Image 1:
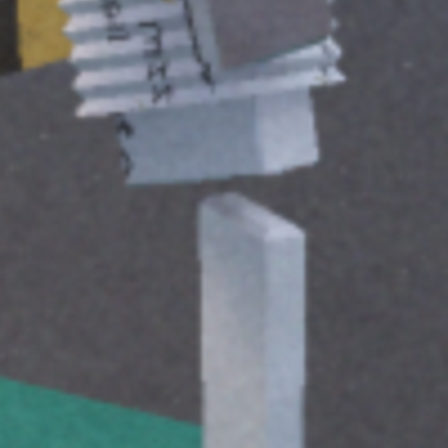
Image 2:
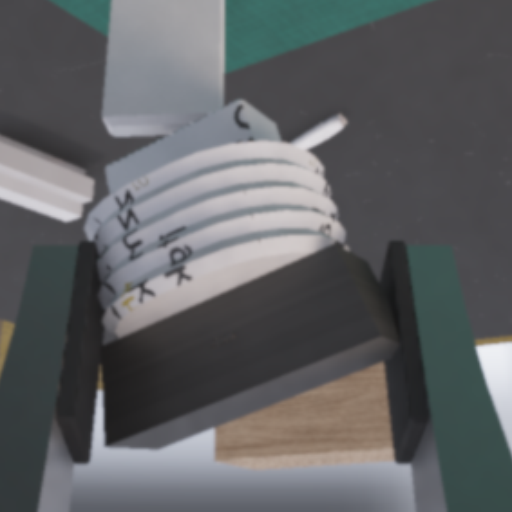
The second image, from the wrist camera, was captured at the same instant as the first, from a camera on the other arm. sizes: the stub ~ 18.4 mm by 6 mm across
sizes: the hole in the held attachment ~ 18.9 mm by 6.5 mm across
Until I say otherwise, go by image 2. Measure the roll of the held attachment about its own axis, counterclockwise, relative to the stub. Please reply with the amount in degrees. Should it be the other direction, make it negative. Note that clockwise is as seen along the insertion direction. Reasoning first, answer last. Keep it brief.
Across its leading end, its midline runs from (125, 178) to (259, 110)
Matched to the stub, that would run from (112, 167) to (267, 123)
So it's rolled about 23° counterclockwise
So: 23

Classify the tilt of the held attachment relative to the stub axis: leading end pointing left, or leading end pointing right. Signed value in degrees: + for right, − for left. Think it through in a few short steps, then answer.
Leading end at (190, 145)
30 mm back along its center line: (241, 332)
If it were straight, that would be at (184, 342)
The difference has a component of 55.9 px right
At about 7.28 px/mm, that's 55.9 / 7.28 = 7.7 mm
Its rear end leans asin(7.7 / 30) = 15° that way, so its leading end points left
So: -15

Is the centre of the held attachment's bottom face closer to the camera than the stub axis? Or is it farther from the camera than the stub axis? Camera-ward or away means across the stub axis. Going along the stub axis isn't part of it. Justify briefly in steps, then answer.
Image 2: leading end at (190, 145), stub at (163, 129)
Image 1: leading end at (222, 174), stub at (251, 209)
Let g be the gap along the axis, d the offset away from image 2's camera, and s the offset to the right in image 2
s ≈ 4.3 mm
In image 2 it looks 2.2 mm out along the axis: 0.9 g + 0.44 d - 0.01 s = 2.2
In image 1 it looks -3.9 mm across the axis (right is positive): 0.94 d - 0.34 s = -3.9
Solving: g = 3.8 mm, d = -2.6 mm
So: Closer

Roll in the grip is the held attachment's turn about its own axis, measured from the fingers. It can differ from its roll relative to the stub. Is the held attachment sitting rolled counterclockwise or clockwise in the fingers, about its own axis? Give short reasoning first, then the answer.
Across its leading end, its midline runs from (125, 178) to (259, 110)
Square in the fingers, that would run from (111, 164) to (268, 127)
So it's rolled about 28° counterclockwise
So: Counterclockwise

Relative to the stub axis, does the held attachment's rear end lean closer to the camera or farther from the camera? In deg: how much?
3° closer

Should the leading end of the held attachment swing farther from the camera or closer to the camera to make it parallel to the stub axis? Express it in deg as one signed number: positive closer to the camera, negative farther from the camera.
3

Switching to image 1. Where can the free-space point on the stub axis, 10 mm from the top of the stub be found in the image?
(250, 135)

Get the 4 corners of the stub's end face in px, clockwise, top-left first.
(210, 195), (234, 191), (293, 224), (268, 228)

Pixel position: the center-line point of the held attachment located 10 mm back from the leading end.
(210, 98)

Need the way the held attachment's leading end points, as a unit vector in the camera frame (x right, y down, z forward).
[0.13, 0.94, 0.32]

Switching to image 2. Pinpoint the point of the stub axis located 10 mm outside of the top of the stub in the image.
(160, 188)

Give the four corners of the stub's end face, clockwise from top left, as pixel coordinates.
(110, 126), (212, 122), (215, 133), (115, 136)

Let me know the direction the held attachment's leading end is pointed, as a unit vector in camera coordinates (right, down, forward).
[-0.26, -0.83, 0.50]

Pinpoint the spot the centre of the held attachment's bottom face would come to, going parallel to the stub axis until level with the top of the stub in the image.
(191, 123)

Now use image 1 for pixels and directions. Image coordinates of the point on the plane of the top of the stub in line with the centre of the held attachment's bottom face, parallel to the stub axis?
(222, 202)

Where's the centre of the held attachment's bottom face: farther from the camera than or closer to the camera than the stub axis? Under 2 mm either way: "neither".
Farther

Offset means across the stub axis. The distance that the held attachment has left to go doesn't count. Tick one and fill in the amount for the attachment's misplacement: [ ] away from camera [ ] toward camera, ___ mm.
Away from camera, 3.2 mm
